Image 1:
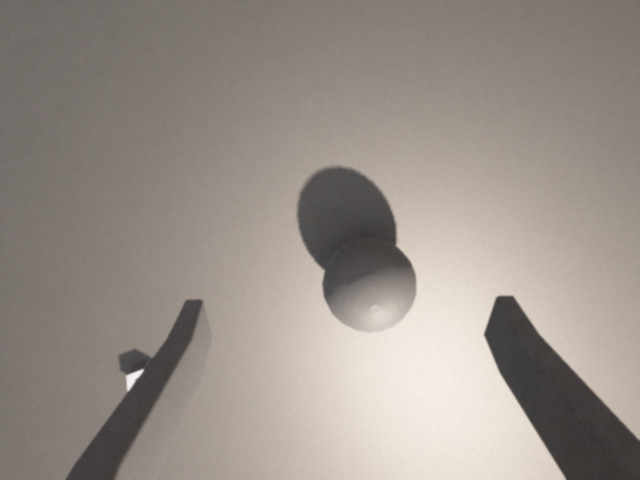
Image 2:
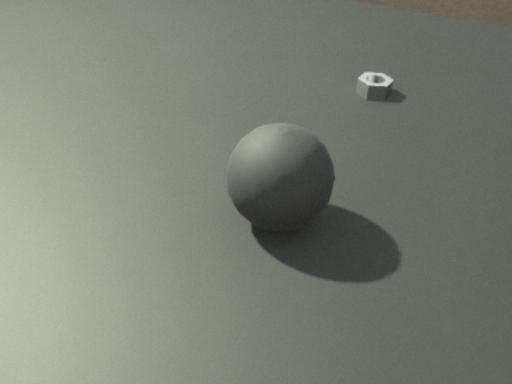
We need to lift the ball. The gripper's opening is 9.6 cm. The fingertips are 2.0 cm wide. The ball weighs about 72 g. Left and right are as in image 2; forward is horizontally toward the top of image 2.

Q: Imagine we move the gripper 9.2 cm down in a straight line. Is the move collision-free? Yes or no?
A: Yes
